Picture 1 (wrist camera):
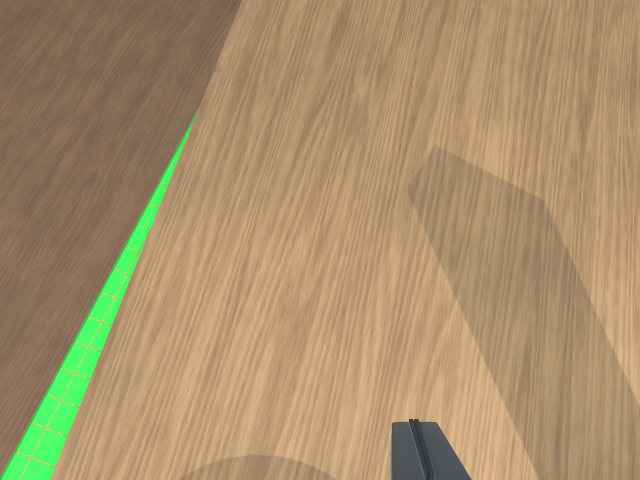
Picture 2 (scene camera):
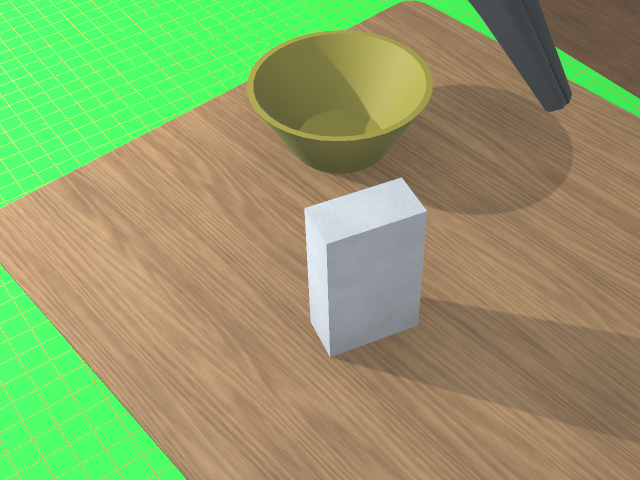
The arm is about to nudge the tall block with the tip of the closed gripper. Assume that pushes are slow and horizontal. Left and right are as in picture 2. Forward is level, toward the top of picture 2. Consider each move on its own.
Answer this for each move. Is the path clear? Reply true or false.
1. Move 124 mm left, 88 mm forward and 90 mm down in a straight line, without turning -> false
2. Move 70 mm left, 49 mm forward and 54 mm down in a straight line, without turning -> false
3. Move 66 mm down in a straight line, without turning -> true
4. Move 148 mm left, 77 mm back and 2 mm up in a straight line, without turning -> true
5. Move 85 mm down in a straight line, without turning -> false
